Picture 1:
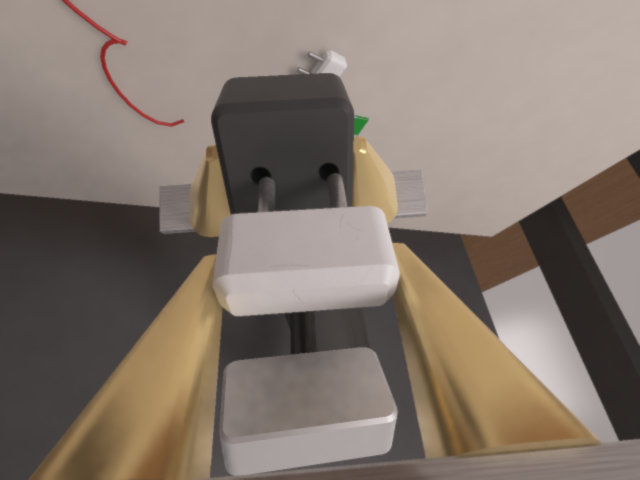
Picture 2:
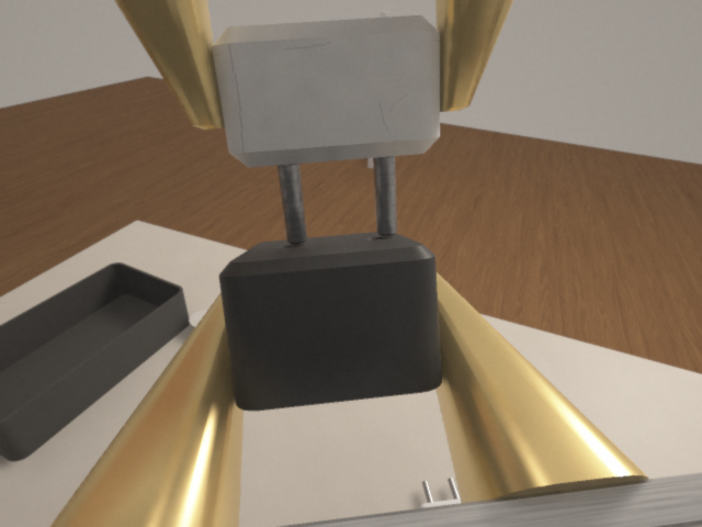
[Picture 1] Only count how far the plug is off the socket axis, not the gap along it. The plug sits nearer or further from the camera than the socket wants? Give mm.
Further, 1 mm.

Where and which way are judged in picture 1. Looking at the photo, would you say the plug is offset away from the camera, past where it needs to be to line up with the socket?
Yes

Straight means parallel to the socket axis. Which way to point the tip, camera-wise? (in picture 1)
Away from the camera.

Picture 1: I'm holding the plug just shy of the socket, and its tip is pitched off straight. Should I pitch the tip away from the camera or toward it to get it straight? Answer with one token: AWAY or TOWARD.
AWAY

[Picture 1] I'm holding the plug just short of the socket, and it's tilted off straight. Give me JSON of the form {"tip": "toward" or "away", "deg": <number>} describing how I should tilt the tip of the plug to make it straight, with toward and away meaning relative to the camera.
{"tip": "away", "deg": 11}

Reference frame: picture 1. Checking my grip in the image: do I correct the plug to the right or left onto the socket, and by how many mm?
Left, 2 mm

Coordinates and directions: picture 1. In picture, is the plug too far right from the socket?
Yes
